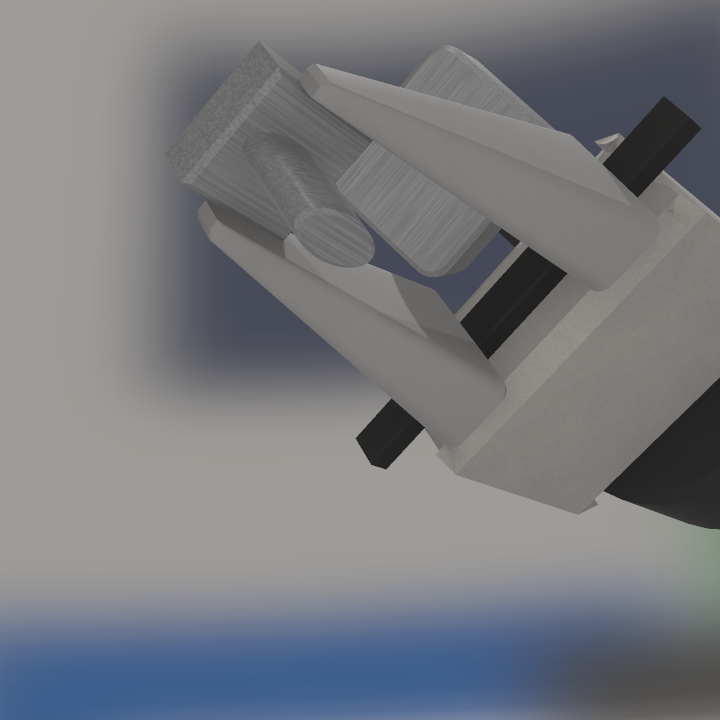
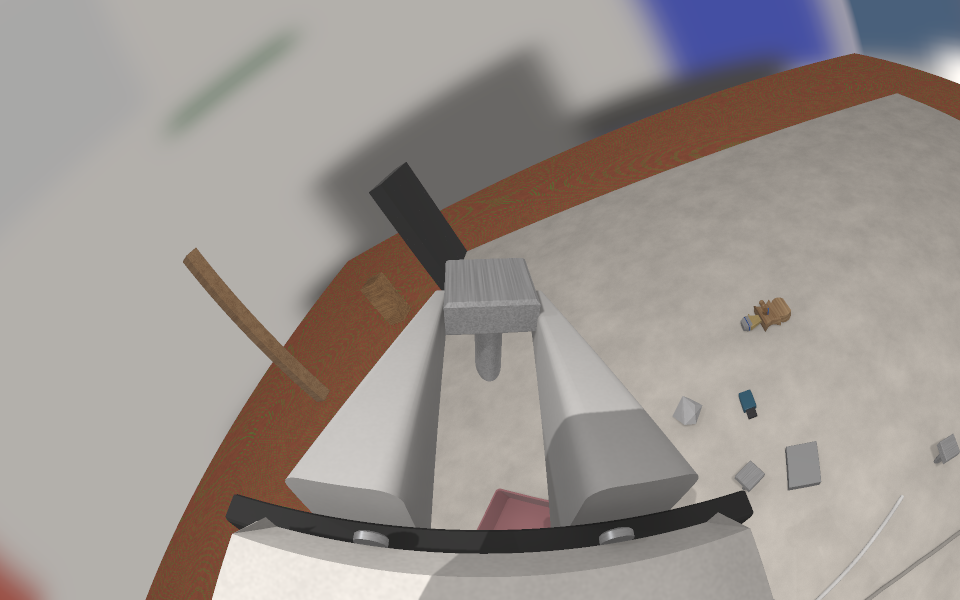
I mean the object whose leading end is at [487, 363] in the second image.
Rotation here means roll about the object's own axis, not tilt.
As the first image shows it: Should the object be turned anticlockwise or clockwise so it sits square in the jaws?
anticlockwise

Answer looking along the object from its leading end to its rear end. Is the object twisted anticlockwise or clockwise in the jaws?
clockwise

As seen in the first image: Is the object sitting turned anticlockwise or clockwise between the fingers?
clockwise

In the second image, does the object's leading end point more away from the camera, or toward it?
away
